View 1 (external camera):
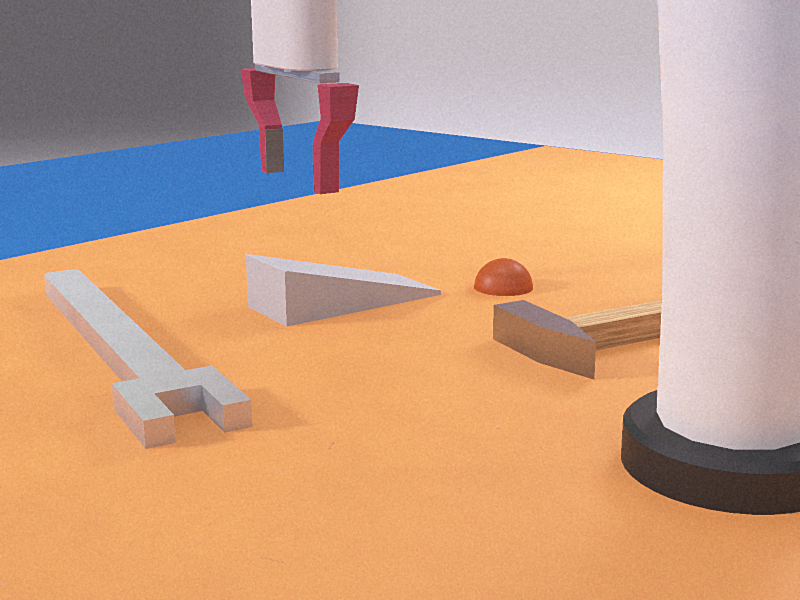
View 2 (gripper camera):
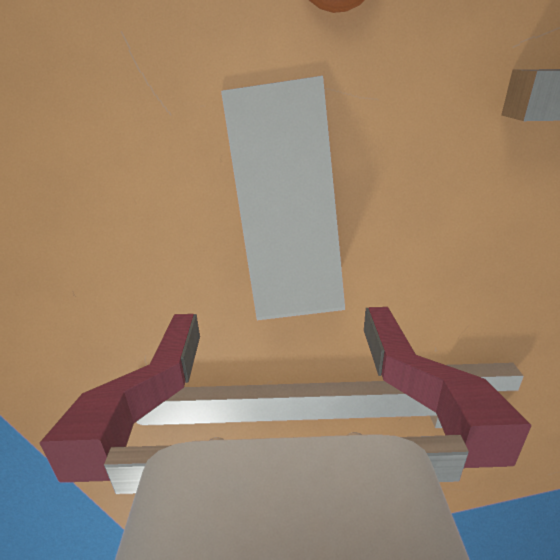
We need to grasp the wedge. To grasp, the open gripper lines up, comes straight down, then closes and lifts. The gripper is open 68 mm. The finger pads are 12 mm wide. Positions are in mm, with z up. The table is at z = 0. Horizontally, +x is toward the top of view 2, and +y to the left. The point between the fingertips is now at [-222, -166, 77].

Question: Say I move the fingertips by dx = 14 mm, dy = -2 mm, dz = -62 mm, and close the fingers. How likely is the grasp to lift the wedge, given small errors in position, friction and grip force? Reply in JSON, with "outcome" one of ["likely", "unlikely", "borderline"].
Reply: {"outcome": "likely"}

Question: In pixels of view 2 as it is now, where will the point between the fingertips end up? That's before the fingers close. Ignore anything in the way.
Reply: [283, 231]

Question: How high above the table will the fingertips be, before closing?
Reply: 15 mm

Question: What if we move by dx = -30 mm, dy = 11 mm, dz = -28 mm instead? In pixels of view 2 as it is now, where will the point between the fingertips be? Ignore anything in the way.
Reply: [257, 337]

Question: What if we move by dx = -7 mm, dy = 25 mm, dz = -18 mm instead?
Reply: [225, 311]

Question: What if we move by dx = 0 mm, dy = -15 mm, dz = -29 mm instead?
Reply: [312, 286]

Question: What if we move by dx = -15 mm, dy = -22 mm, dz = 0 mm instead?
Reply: [331, 349]

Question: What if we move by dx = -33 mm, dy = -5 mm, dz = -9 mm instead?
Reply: [291, 366]

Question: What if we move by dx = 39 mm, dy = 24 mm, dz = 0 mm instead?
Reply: [214, 233]

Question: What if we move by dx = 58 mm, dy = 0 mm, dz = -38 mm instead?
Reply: [279, 156]

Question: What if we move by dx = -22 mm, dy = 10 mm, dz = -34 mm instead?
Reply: [260, 318]
